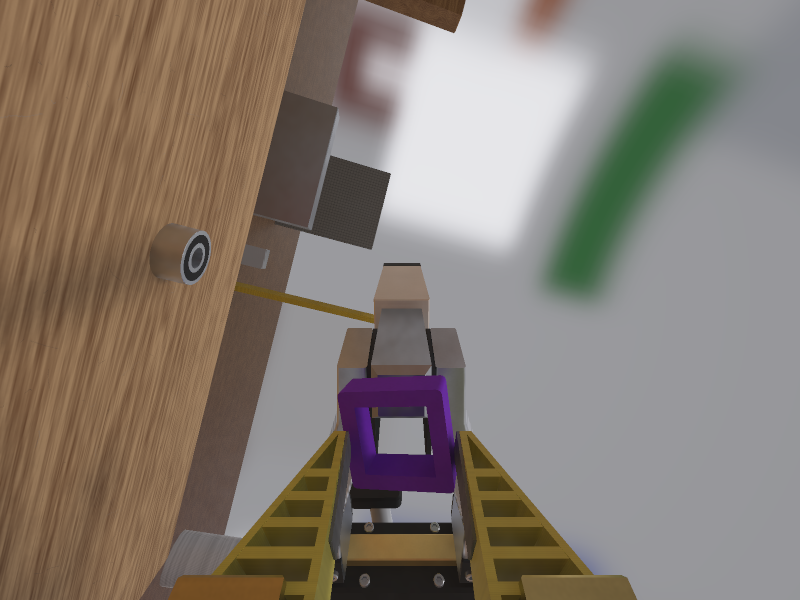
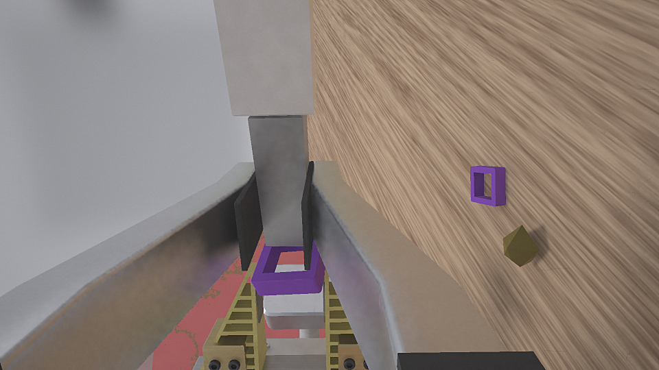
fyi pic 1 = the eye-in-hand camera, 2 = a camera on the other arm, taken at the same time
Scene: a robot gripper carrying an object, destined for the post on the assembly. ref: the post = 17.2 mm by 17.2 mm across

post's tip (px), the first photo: (401, 396)
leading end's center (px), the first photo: (402, 423)
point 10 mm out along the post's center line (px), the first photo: (401, 418)
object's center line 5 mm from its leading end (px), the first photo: (398, 433)
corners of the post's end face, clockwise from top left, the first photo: (377, 374), (425, 374), (424, 416), (378, 416)
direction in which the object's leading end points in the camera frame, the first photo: [0.24, -0.16, 0.96]
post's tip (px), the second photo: (290, 235)
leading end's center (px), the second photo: (289, 253)
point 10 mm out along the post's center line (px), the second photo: (292, 254)
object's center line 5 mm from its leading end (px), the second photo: (293, 261)
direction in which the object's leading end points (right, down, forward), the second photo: [-0.26, -0.78, -0.57]
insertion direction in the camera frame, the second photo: [-0.02, -0.86, -0.51]
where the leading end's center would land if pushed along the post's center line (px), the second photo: (288, 243)
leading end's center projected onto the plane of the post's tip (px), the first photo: (402, 410)
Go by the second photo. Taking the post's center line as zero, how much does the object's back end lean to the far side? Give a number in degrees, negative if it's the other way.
+3
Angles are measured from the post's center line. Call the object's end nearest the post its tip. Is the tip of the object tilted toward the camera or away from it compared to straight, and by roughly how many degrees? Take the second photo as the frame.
Toward the camera, 3°
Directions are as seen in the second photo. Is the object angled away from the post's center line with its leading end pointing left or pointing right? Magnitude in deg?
left, 15 deg
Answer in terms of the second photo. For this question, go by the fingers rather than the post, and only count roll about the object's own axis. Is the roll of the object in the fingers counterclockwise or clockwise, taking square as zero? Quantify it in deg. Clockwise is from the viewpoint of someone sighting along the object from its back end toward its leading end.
counterclockwise, 8 deg
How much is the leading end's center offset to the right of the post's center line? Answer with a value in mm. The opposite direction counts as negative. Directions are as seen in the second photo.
-1.2
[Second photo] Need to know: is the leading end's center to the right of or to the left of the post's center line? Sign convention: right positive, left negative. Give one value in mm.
-1.2
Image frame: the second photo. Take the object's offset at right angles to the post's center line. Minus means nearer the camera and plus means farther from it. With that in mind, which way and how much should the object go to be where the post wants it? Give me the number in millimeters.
+4.6 mm
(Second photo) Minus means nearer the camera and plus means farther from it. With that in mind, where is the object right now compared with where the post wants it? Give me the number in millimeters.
-4.6 mm
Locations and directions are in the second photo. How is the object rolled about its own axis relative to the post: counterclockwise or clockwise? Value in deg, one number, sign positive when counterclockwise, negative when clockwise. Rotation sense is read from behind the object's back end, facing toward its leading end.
+9
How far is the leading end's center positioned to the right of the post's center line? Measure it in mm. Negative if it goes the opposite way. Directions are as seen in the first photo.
+0.5
